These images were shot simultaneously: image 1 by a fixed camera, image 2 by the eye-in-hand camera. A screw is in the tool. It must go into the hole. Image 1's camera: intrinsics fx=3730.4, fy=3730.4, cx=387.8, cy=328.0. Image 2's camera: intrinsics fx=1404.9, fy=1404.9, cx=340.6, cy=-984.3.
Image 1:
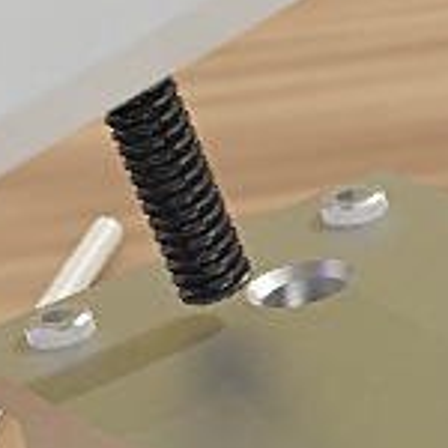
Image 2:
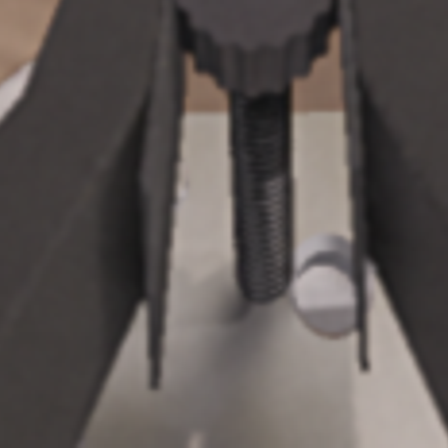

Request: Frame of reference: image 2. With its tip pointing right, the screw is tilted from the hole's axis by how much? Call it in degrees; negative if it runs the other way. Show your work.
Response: Tip at [264, 269]
30 mm back along its center line: [257, 13]
If it were straight, that would be at [323, 15]
The difference has a component of 64.4 px left
At about 14.17 px/mm, that's 64.4 / 14.17 = 4.5 mm
Its tail end leans asin(4.5 / 30) = 9° that way, so its tip points right
Answer: 9
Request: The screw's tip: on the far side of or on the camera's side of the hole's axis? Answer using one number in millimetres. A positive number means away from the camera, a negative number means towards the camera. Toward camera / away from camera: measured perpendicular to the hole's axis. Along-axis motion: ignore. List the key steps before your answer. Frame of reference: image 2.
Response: Image 2: tip at [264, 269], hole at [331, 284]
Image 1: tip at [216, 286], hole at [301, 283]
Let g be the gap along the axis, d the offset away from image 2's camera, and s the offset to the right in image 2
s ≈ -5.3 mm
In image 2 it looks -0.9 mm out along the axis: 0.47 g + 0.88 d + 0.03 s = -0.9
In image 1 it looks 0.9 mm out along the axis: 0.93 g + 0.36 d + 0.03 s = 0.9
Solving: g = 1.8 mm, d = -1.8 mm
Answer: -1.8
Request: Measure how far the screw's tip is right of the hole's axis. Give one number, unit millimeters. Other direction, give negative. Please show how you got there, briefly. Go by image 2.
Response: Tip at [264, 269], hole at [331, 284]
Gap along the axis ≈ 1.9 mm
Pushed straight in, it lands at [261, 284]
Its miss has a component of 68.6 px left
Scale that way ≈ 12.87 px/mm
Offset = 68.6 / 12.87 = 5.3 mm
Answer: -5.3
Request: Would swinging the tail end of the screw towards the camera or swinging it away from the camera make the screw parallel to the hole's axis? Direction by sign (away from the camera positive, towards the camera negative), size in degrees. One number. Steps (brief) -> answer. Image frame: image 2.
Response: Tip at [264, 269]
30 mm back along its center line: [257, 13]
If it were straight, that would be at [323, 15]
The difference has a component of 18.1 px towards the camera
At about 13.96 px/mm, that's 18.1 / 13.96 = 1.3 mm
Its tail end leans asin(1.3 / 30) = 2° that way, so its tip points away from the camera
Answer: 2
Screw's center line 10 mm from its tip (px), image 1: [159, 147]
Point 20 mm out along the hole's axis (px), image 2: [373, 124]
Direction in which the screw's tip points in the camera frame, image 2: [0.00, 0.93, 0.36]
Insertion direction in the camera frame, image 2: [-0.16, 0.92, 0.35]
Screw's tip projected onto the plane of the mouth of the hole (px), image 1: [223, 314]
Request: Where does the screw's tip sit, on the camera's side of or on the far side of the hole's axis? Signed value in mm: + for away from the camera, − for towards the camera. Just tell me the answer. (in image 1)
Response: -2.3
